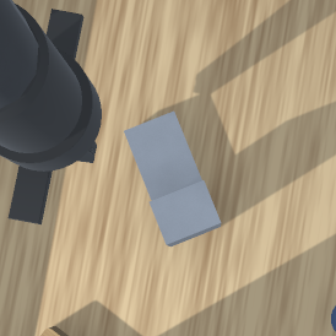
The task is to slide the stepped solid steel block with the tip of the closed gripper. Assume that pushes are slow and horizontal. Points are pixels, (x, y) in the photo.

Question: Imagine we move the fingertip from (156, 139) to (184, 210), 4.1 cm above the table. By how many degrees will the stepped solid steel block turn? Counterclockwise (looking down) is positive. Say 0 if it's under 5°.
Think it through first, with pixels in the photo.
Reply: In the photo, it goes mostly down.
The center of mass is at (178, 195).
The push's line passes through the center of mass.
Pushing down, through the center of mass, slides it with almost no turn.
Answer: 0
